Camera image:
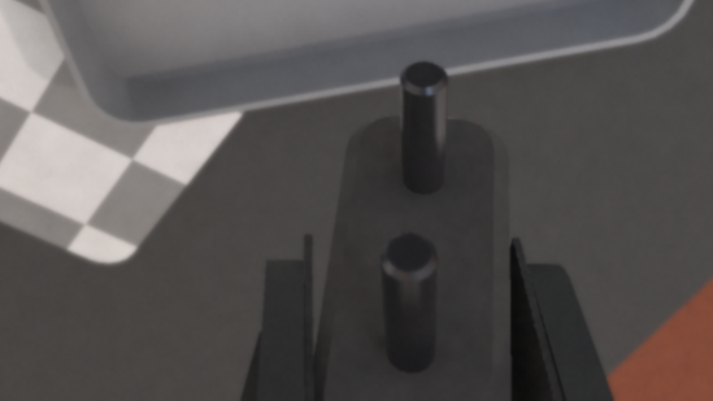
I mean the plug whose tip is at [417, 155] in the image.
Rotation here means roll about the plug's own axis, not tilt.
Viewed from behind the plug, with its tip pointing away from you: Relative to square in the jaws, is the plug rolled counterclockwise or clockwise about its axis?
counterclockwise

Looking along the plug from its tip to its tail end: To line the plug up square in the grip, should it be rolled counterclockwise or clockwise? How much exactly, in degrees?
counterclockwise, 9°

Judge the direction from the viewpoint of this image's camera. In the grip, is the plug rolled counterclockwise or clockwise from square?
clockwise

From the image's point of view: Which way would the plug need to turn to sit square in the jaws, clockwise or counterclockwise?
counterclockwise
